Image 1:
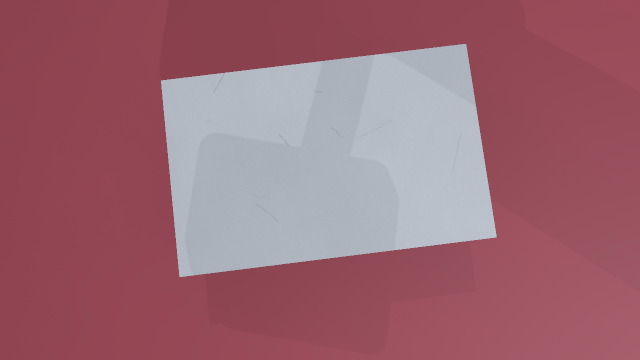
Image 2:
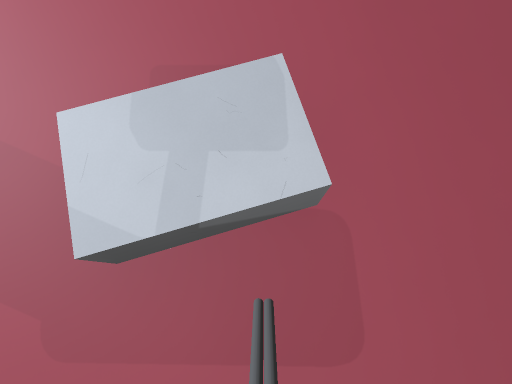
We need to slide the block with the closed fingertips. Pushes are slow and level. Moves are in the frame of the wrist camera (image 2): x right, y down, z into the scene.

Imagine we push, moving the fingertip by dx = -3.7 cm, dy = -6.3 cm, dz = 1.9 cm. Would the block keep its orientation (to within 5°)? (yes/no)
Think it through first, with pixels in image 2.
The push goes from (263, 323) to (175, 158).
In image 2, it goes mostly up.
The center of mass is at (196, 162). Projected to the push's height, it's at (191, 152).
The push's line passes left of the center of mass.
Pushing up, left of the center of mass, turns it clockwise.
Answer: no
